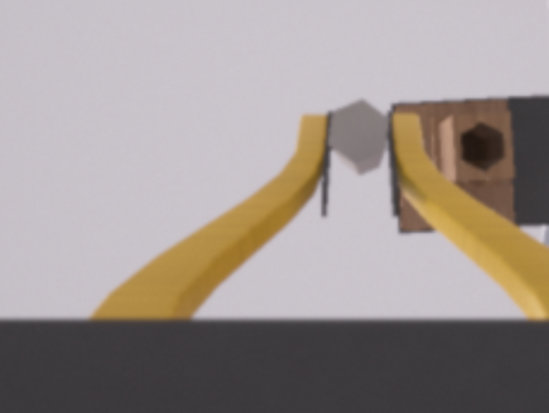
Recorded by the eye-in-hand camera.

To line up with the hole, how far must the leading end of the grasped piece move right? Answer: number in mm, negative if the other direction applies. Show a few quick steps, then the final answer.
Leading end at [362, 154], hole at [482, 146]
Gap along the axis ≈ 2.4 mm
Pushed straight in, it lands at [362, 154]
Its miss has a component of 120.8 px left
Scale that way ≈ 4.05 px/mm
Offset = 120.8 / 4.05 = 29.8 mm
So: 29.8

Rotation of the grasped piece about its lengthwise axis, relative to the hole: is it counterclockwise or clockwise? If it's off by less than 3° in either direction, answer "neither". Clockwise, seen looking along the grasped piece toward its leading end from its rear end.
clockwise

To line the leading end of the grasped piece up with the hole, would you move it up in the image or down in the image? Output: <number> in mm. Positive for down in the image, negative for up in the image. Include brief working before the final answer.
Leading end at [362, 154], hole at [482, 146]
Gap along the axis ≈ 2.4 mm
Pushed straight in, it lands at [362, 154]
Its miss has a component of 8.1 px down in the image
Scale that way ≈ 4.05 px/mm
Offset = 8.1 / 4.05 = 2.0 mm
So: -2.0

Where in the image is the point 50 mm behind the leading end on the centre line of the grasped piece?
[360, 142]

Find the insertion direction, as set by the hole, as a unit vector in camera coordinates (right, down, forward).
[0.00, 0.07, 1.00]

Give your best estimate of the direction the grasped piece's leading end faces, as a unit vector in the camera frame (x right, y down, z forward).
[0.01, 0.08, 1.00]

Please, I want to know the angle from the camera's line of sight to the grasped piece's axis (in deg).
3°

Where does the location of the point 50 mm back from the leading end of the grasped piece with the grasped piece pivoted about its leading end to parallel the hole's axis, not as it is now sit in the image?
[363, 145]

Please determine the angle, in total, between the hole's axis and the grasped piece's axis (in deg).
1°
